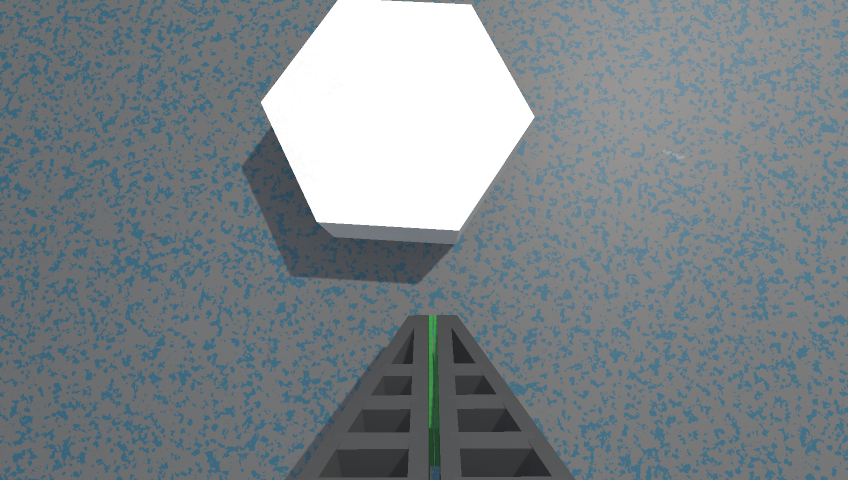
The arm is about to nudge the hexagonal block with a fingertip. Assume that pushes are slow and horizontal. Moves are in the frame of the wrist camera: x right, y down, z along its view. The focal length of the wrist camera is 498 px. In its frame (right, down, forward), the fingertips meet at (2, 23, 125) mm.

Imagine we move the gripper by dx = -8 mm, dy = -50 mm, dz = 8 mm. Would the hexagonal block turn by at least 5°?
No
